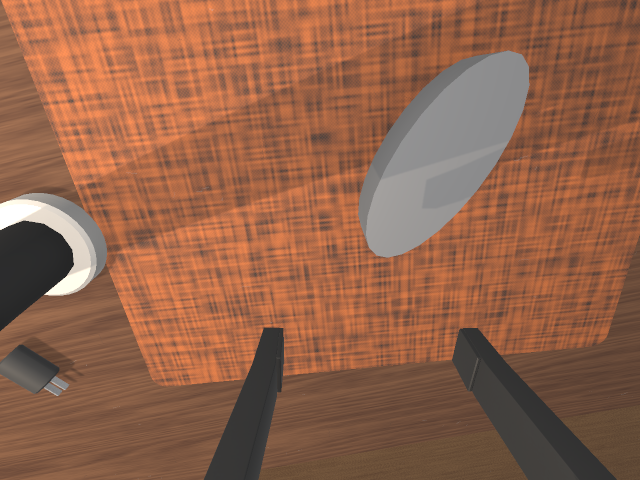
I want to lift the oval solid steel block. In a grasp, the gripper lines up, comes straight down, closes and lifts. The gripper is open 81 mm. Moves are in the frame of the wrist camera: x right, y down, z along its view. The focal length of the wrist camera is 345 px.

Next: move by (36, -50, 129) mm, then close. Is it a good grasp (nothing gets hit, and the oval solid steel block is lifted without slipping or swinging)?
No

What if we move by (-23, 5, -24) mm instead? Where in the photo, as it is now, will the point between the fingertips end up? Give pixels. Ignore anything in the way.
(321, 375)

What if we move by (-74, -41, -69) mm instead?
(134, 269)

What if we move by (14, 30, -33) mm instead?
(419, 450)

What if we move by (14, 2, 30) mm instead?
(388, 331)

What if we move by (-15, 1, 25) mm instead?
(336, 333)

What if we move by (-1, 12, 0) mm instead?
(368, 370)

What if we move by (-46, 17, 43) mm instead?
(281, 351)

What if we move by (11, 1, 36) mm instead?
(380, 327)
